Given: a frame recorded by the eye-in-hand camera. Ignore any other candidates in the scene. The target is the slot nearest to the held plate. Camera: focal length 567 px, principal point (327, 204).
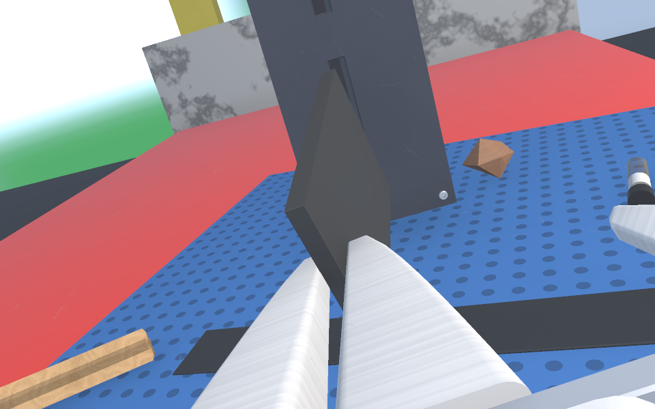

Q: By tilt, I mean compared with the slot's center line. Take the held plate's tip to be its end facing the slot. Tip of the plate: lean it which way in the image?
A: Left

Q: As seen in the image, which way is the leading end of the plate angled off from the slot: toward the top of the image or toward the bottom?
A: top

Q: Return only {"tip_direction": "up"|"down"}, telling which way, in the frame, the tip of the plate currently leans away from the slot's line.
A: {"tip_direction": "up"}

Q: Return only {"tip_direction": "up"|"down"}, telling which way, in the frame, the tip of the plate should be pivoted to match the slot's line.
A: {"tip_direction": "down"}

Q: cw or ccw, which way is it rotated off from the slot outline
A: ccw

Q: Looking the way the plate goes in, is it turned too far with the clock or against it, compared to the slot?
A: Against it
